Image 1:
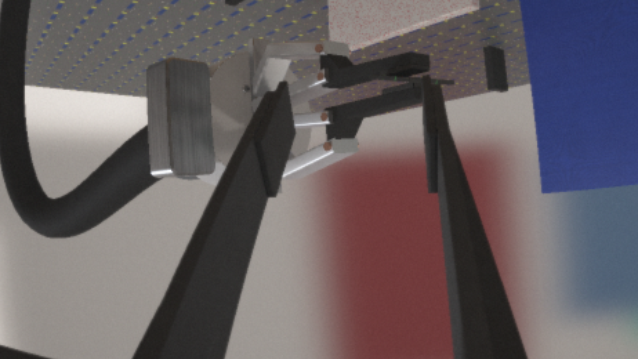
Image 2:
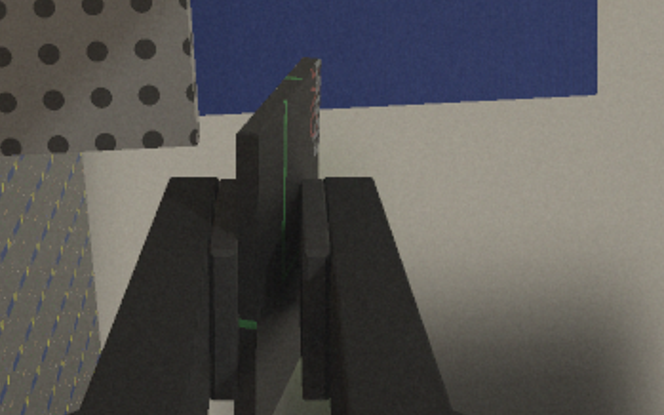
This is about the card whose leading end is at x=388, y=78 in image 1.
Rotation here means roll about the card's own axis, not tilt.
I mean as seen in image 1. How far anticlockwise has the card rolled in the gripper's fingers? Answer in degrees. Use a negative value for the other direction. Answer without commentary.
-15
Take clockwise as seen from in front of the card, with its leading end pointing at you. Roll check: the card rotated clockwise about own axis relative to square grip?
yes
